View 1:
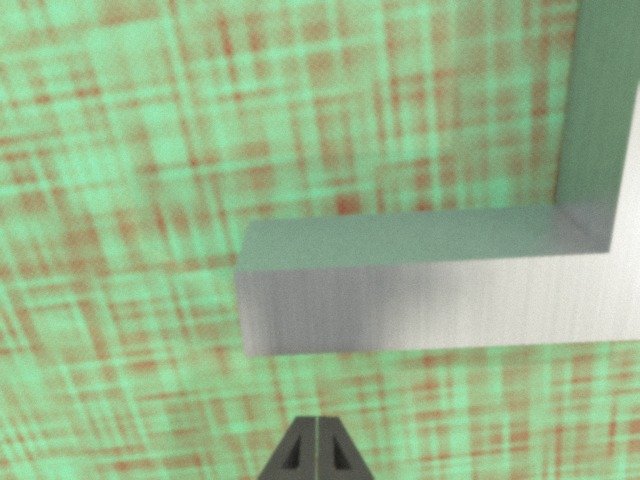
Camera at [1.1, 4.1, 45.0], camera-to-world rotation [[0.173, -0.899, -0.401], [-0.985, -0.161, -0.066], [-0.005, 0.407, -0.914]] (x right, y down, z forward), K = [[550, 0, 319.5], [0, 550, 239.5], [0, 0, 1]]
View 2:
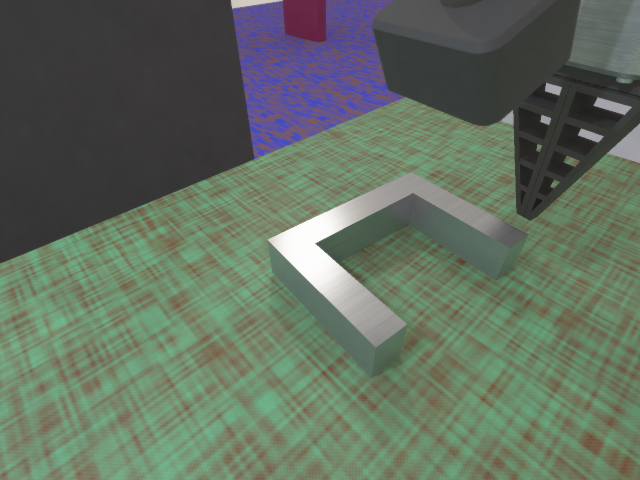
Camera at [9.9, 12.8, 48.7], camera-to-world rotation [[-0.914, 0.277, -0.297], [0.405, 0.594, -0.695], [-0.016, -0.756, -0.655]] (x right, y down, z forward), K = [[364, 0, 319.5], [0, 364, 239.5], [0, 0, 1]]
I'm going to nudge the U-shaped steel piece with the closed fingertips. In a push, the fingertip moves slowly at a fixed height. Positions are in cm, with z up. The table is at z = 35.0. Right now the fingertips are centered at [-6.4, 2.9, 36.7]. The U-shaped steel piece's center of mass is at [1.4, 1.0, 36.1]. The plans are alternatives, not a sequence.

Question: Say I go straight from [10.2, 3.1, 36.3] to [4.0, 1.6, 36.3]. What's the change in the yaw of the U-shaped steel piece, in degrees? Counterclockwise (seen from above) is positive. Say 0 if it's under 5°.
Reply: 0

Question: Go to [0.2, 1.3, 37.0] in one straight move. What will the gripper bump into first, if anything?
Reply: The U-shaped steel piece

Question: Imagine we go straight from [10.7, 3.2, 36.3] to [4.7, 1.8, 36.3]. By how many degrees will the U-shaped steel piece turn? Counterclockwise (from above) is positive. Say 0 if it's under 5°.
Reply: 0

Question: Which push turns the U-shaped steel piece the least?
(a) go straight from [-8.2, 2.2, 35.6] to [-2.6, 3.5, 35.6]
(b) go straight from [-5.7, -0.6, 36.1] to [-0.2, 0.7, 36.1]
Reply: (b)

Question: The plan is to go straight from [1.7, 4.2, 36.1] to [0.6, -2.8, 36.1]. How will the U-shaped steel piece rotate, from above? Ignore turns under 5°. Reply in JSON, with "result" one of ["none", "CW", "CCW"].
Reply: {"result": "none"}

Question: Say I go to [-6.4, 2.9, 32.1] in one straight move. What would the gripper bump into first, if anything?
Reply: The table

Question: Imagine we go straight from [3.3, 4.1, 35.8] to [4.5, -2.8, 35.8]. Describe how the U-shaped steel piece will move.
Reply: It slides, and turns clockwise by about 30° (seen from above).

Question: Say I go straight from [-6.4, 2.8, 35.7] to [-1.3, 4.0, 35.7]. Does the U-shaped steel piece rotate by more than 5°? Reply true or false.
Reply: true

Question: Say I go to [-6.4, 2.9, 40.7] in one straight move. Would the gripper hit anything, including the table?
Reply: No.

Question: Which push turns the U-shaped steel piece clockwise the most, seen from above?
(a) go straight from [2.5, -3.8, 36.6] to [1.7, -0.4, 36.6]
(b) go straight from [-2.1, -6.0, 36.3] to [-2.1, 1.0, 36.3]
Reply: (b)

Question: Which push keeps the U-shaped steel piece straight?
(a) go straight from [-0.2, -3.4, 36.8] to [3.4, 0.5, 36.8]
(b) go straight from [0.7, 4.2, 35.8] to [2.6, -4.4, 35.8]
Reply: (b)

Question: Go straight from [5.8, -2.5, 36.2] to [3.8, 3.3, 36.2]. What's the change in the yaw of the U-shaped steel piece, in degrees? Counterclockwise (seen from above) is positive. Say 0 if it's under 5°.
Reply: 36

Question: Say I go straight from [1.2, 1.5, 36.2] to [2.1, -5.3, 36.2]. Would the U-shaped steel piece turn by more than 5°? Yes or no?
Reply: No

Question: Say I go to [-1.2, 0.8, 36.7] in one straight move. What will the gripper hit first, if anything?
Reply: The U-shaped steel piece
